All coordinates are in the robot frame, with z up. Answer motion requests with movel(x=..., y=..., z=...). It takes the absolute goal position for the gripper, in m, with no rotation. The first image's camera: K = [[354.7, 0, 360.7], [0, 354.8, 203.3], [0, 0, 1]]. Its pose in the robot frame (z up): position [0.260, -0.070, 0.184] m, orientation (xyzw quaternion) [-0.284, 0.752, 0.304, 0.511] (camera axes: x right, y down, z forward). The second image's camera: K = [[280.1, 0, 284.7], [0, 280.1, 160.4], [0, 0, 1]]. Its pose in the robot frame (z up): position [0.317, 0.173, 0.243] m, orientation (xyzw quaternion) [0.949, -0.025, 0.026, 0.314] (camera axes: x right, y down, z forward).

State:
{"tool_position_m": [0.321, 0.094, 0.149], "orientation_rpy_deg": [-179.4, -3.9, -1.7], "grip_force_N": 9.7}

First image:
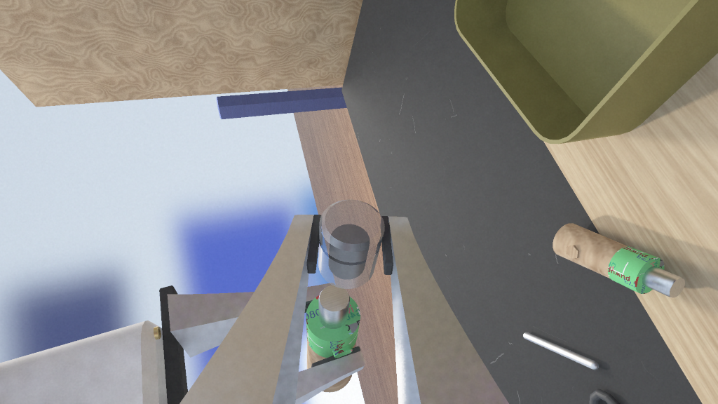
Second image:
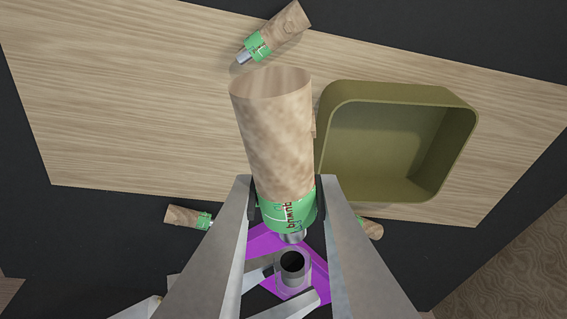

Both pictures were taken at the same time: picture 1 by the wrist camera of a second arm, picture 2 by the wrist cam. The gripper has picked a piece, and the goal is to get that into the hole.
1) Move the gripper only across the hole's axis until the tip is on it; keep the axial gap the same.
movel(x=0.321, y=0.094, z=0.146)

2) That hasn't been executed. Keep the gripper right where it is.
movel(x=0.321, y=0.094, z=0.149)
